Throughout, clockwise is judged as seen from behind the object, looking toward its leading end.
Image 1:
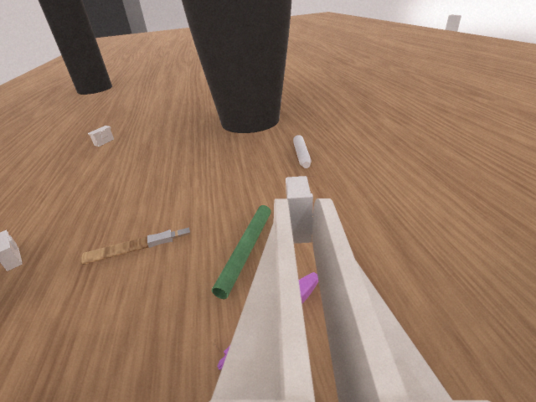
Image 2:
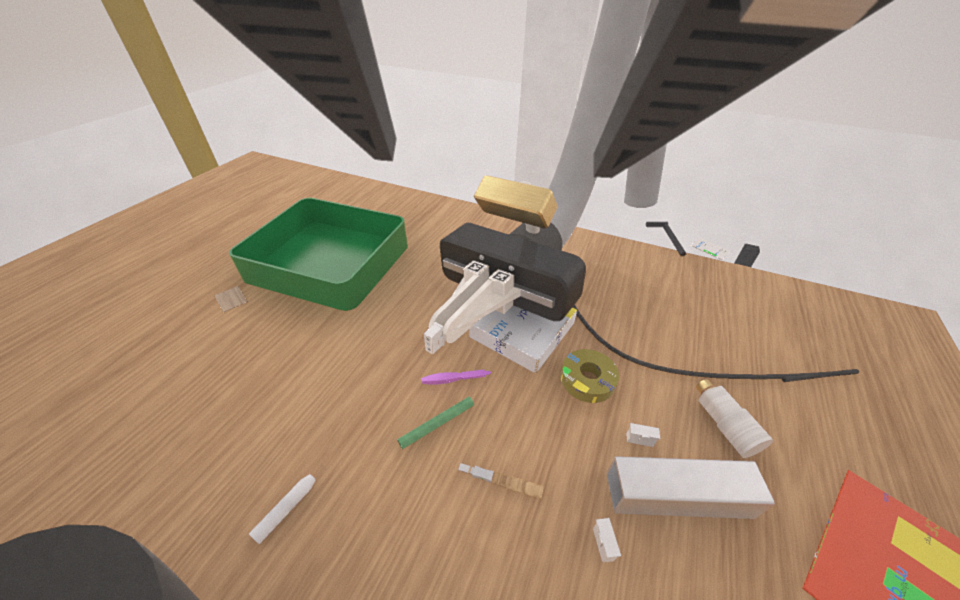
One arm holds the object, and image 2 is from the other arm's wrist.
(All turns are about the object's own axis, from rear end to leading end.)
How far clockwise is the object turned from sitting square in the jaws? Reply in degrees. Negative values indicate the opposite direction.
-4
